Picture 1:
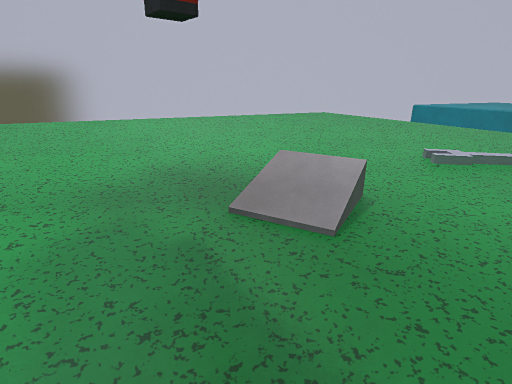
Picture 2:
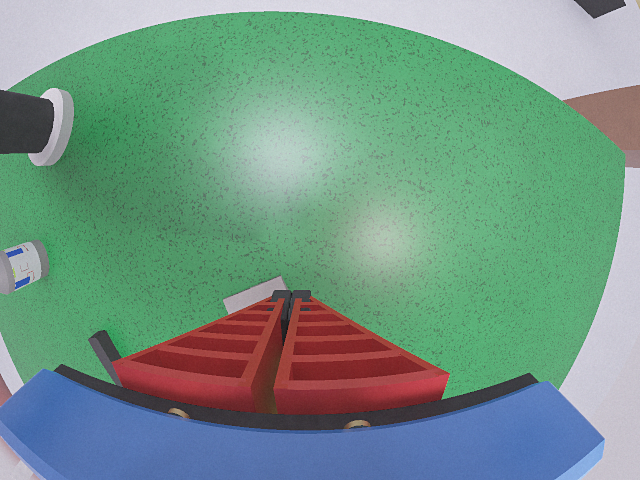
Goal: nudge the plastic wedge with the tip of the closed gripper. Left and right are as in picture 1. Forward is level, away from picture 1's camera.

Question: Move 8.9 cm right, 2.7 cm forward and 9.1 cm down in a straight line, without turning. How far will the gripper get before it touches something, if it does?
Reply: About 10.4 cm
